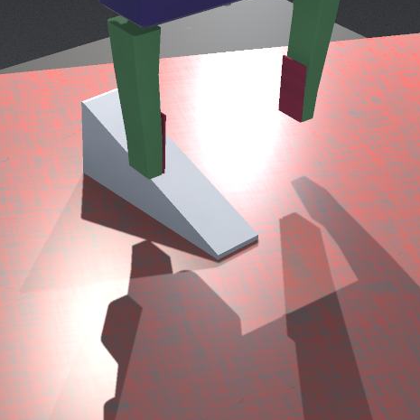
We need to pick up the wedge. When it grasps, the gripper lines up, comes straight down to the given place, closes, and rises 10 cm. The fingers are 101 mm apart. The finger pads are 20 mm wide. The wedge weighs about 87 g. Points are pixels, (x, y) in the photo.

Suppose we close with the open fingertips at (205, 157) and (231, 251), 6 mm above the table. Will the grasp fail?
Yes
